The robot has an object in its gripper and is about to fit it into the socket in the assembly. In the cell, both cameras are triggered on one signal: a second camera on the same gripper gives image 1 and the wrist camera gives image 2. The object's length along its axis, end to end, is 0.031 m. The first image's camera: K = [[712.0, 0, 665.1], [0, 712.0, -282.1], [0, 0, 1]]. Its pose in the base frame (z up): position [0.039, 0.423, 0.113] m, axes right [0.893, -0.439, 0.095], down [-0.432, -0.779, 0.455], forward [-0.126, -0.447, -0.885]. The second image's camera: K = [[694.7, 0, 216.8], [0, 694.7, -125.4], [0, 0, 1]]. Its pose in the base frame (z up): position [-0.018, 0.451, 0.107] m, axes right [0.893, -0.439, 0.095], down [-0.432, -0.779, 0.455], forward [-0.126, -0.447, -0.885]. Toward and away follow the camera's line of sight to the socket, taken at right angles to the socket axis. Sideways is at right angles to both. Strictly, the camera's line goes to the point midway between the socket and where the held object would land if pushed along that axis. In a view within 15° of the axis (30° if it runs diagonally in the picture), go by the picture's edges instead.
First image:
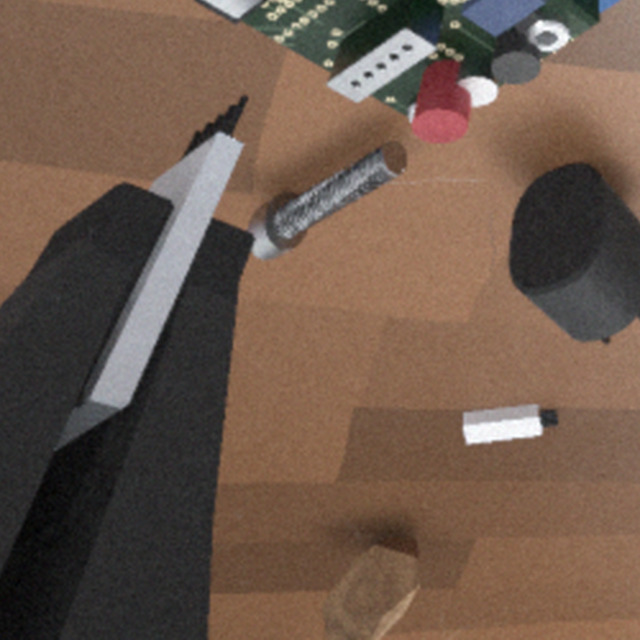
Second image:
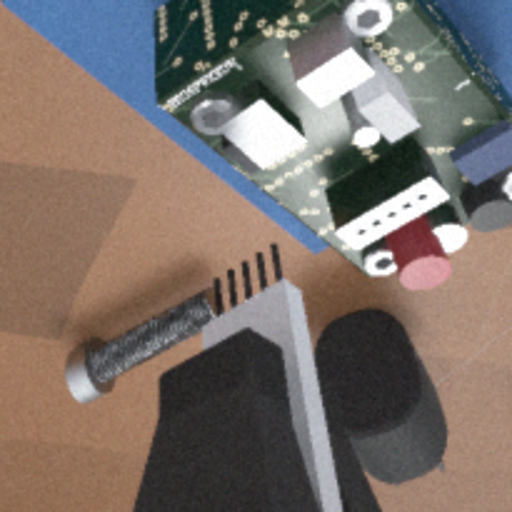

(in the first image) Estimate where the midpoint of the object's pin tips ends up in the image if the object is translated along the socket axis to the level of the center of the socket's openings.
(228,100)
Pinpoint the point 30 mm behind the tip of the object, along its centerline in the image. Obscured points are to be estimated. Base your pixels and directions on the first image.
(75,412)
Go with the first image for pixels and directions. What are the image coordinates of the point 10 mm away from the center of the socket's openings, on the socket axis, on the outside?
(359,138)
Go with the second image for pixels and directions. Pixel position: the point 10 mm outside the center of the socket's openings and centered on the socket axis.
(417,284)
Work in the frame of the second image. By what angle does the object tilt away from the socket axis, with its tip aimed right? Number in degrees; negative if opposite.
+0.9
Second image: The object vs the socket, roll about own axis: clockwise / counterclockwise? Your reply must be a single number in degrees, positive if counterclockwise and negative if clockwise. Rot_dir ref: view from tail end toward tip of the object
+2.1
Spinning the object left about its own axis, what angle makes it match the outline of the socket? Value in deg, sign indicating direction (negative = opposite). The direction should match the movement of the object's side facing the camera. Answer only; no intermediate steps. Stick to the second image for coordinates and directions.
-2.1
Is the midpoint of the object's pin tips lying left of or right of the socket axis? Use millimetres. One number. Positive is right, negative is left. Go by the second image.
-21
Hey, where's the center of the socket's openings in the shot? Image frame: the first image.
(380,66)
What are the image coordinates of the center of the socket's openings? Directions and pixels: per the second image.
(391,214)
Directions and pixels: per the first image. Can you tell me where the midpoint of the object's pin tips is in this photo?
(221,115)
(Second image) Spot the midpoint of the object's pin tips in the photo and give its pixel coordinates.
(244,262)
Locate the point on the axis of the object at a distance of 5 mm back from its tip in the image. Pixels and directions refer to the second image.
(249,299)
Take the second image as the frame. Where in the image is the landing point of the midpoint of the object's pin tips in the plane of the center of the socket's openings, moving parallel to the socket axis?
(242,247)
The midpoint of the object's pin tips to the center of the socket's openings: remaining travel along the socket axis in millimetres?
2 mm
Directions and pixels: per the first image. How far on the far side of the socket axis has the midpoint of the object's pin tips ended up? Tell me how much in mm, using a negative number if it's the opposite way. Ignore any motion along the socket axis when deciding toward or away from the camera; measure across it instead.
+13
